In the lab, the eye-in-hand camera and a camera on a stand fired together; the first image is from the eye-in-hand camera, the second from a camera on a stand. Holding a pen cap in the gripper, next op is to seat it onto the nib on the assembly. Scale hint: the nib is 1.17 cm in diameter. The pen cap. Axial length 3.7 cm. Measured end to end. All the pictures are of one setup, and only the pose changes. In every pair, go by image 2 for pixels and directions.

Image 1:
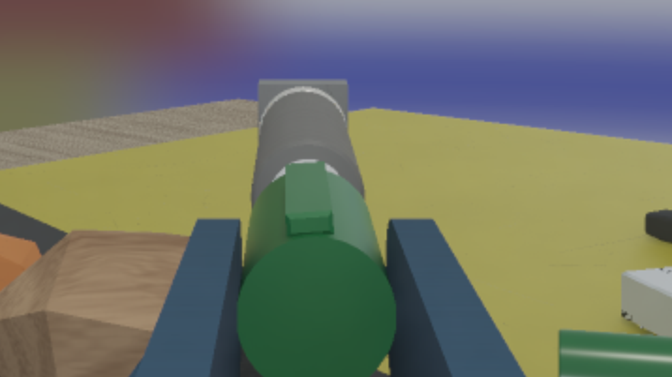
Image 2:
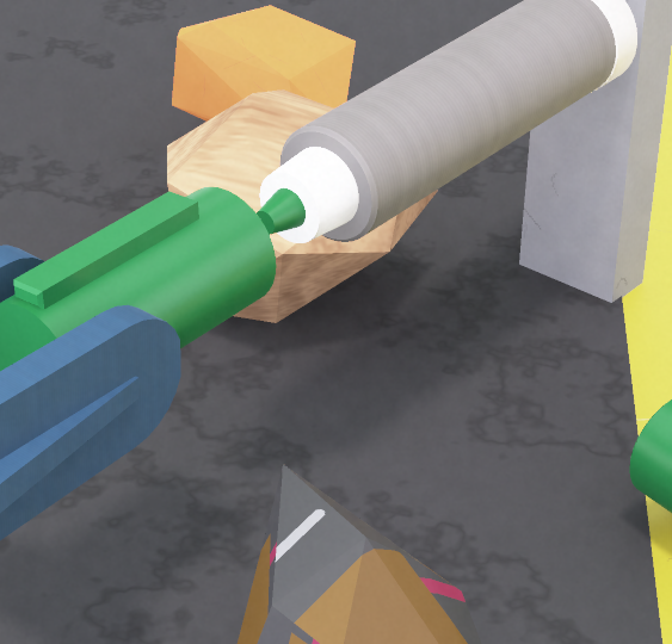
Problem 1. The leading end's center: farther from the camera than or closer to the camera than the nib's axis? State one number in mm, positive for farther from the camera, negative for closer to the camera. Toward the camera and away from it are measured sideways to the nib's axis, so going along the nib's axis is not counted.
0.0
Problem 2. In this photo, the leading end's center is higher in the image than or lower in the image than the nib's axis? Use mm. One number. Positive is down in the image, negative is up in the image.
0.0
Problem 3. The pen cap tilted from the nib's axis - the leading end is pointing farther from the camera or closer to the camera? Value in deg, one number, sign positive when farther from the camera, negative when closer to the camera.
0
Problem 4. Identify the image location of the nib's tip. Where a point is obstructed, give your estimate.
(264, 222)
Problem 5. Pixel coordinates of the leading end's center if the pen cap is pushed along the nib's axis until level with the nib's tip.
(264, 222)
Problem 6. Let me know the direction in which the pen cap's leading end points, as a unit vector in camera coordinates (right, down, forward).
[0.70, -0.42, 0.58]

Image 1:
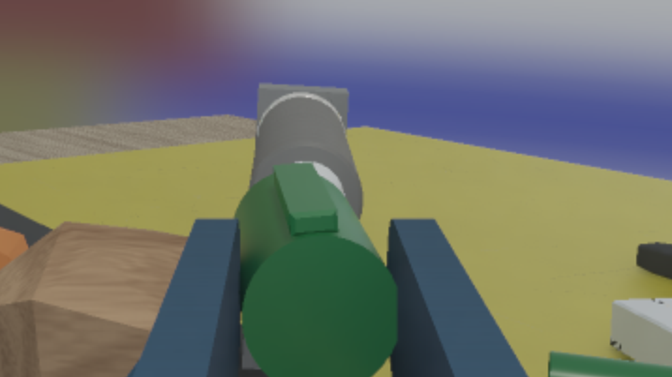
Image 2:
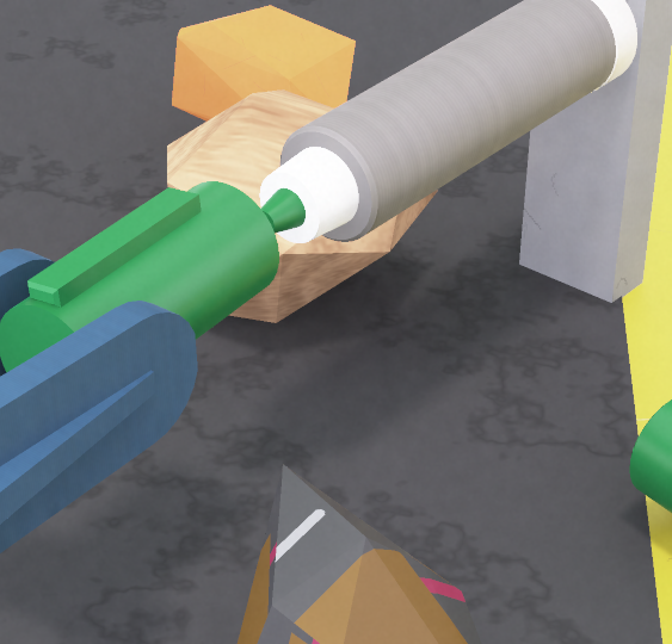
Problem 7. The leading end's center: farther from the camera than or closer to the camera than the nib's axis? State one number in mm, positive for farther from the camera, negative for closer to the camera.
1.8
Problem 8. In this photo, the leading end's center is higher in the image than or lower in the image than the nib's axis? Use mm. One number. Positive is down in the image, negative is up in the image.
-0.7
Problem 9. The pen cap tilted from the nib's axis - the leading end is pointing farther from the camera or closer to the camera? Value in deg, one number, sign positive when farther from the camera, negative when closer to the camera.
3
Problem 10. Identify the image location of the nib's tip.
(264, 222)
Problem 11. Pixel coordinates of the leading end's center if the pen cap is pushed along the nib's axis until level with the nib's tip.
(254, 222)
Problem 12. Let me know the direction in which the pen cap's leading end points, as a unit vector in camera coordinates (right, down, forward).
[0.64, -0.45, 0.62]
